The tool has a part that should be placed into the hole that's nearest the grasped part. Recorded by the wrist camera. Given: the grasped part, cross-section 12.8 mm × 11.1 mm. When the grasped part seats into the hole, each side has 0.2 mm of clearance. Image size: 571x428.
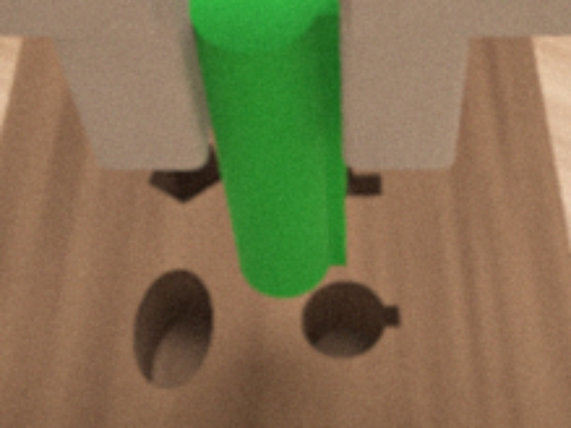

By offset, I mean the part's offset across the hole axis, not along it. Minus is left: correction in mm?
6 mm

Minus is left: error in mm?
-6 mm

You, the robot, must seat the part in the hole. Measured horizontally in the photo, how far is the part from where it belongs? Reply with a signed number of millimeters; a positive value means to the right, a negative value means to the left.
-6 mm

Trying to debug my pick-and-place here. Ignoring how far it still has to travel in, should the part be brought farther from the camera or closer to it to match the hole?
Farther

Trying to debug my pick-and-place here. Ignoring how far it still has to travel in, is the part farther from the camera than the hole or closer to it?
Closer

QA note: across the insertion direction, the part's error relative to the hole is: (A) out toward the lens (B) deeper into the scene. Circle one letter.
A

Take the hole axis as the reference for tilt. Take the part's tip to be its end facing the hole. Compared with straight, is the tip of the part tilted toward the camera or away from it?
The tip is tilted 4° away from the camera.
